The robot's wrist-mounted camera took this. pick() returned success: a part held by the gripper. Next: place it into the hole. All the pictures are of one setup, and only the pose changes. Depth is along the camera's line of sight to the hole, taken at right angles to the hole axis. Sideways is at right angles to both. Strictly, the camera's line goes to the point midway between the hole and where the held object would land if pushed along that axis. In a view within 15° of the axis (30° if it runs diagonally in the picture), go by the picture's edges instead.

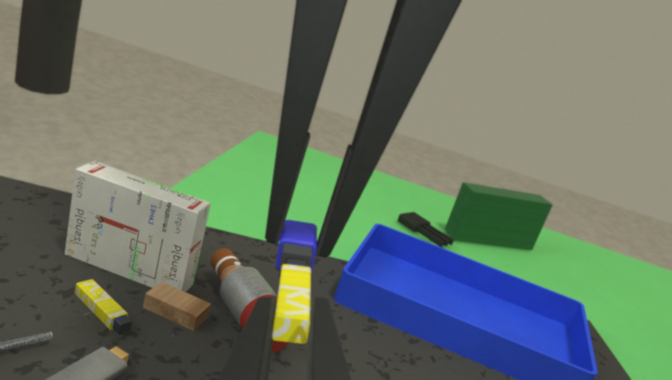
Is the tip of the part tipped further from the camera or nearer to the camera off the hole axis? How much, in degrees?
Further, 5.5°
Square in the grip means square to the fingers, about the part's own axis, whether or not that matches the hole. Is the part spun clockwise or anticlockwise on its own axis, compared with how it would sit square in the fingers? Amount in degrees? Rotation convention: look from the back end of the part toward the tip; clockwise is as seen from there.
Clockwise, 7.0°
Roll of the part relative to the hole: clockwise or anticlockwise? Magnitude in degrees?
Anticlockwise, 1.9°
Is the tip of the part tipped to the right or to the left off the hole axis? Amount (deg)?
Left, 0.3°
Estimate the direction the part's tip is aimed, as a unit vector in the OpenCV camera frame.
[-0.03, -0.30, 0.95]
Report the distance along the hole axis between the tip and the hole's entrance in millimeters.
2.7 mm

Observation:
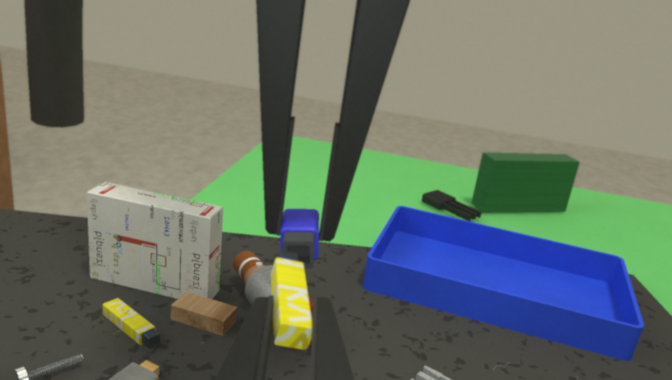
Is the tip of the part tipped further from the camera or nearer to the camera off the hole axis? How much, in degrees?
Nearer, 1.4°
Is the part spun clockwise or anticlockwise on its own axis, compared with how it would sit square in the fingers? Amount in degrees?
Clockwise, 16.1°
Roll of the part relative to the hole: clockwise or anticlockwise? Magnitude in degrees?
Clockwise, 16.0°
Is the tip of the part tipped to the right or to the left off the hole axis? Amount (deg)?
Left, 6.7°
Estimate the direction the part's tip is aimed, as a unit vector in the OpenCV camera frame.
[-0.13, -0.42, 0.90]
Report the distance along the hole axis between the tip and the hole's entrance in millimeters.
0.5 mm

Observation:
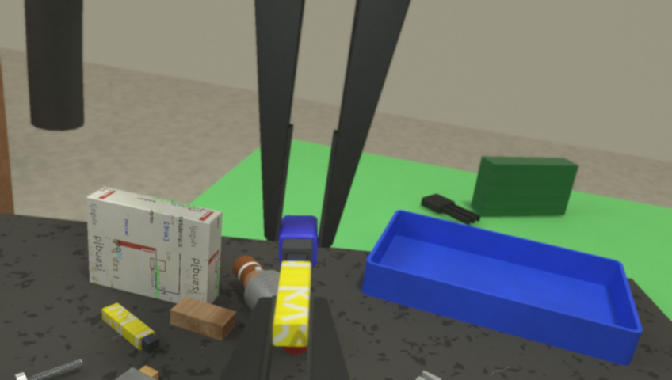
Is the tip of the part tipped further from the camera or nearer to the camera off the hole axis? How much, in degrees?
0.0°
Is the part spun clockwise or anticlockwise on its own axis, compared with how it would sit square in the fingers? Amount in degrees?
0.0°
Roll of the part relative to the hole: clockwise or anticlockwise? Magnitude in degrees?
0.0°
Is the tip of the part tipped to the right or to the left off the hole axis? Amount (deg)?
0.0°
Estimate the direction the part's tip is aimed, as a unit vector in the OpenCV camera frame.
[-0.02, -0.39, 0.92]
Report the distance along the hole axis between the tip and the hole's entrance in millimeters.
0.1 mm

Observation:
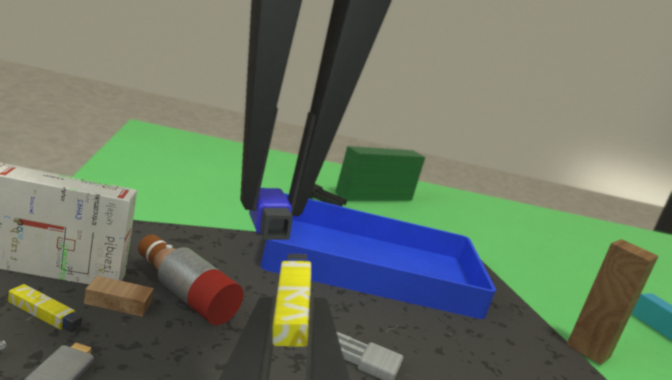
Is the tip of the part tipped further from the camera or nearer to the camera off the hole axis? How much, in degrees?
Further, 7.9°
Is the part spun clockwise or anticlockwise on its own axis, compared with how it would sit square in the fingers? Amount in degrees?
0.0°
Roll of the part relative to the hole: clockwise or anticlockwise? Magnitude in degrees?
Anticlockwise, 7.8°
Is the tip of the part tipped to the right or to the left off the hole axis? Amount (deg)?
Right, 15.0°
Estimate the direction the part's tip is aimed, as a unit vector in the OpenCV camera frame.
[-0.02, -0.39, 0.92]
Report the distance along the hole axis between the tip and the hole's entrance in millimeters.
28.6 mm

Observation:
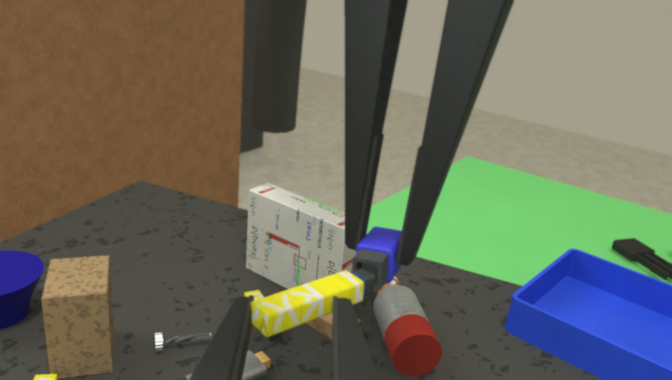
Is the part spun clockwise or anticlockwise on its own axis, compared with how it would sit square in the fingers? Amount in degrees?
Clockwise, 1.6°
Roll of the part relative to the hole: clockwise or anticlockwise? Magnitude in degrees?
Clockwise, 1.9°
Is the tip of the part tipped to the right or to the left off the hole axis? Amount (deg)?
Right, 26.9°
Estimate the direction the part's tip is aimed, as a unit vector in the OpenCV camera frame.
[0.80, -0.18, 0.58]
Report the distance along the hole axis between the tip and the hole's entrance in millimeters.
4.3 mm

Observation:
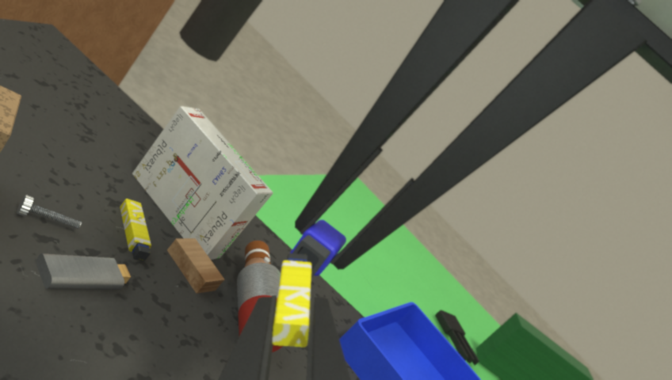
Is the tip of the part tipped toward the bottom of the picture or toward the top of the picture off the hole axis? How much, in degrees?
Up, 10.8°
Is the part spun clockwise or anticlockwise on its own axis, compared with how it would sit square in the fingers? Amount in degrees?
Clockwise, 4.3°
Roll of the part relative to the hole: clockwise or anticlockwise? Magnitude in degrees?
Anticlockwise, 27.5°
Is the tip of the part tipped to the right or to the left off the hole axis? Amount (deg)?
Left, 16.4°
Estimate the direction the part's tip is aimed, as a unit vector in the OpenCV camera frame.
[-0.02, -0.39, 0.92]
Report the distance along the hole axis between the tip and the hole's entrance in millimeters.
3.3 mm

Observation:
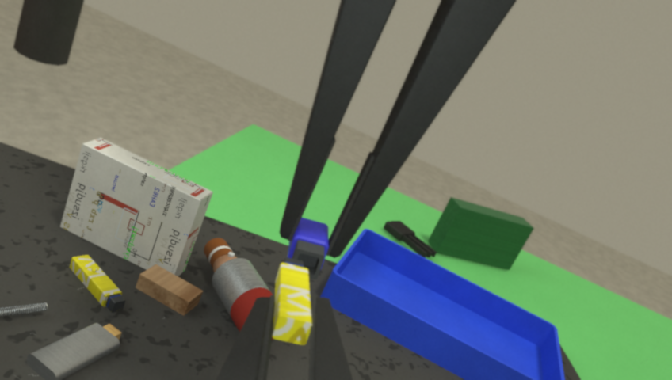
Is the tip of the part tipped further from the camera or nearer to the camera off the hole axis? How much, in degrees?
Further, 5.1°
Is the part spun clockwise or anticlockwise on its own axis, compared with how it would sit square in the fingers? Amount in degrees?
Clockwise, 15.6°
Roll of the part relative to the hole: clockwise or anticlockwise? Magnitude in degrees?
Clockwise, 0.1°
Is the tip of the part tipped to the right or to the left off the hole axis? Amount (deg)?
Left, 2.8°
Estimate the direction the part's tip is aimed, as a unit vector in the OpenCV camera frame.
[-0.07, -0.31, 0.95]
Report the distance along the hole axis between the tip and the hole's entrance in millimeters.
9.4 mm

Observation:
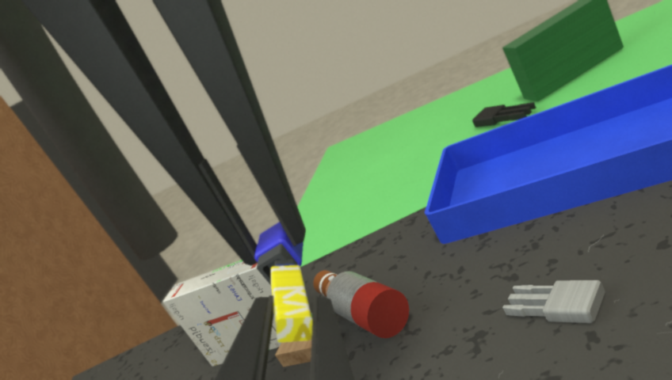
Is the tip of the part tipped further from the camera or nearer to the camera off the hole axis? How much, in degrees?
Further, 6.8°
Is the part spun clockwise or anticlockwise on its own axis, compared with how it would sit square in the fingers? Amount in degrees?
Anticlockwise, 0.4°
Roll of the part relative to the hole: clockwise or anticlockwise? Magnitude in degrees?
Clockwise, 35.4°
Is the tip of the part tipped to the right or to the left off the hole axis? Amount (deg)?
Left, 6.9°
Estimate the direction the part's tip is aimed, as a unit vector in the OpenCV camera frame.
[-0.15, -0.29, 0.94]
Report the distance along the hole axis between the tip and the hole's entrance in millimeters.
2.5 mm
